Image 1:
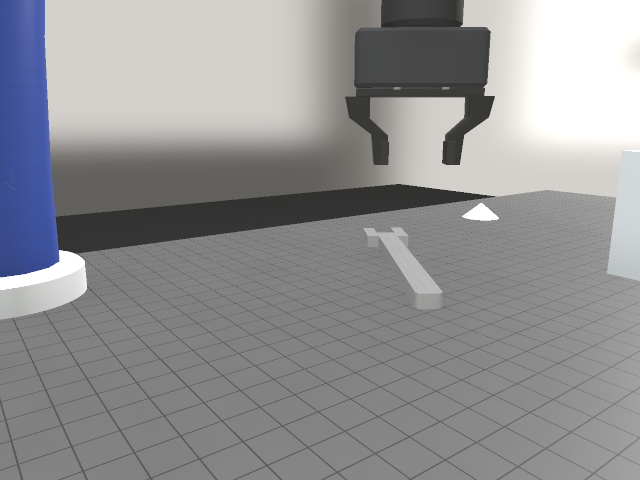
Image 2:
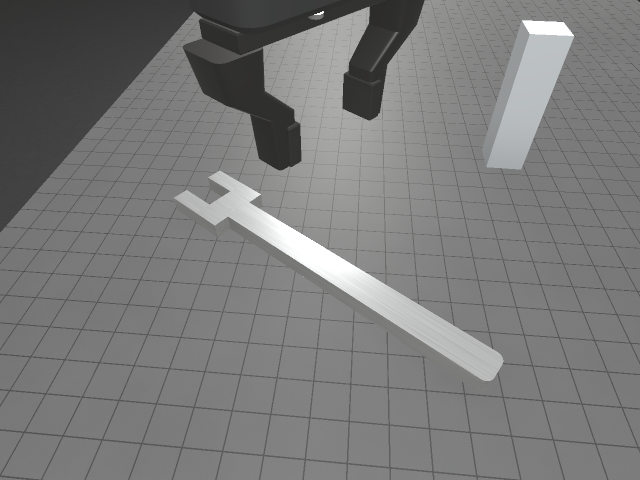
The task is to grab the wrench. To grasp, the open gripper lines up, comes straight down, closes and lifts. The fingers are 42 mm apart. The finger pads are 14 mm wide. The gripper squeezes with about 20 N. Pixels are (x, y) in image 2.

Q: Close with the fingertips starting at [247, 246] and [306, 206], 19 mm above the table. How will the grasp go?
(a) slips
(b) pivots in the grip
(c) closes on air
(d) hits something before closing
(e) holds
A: c
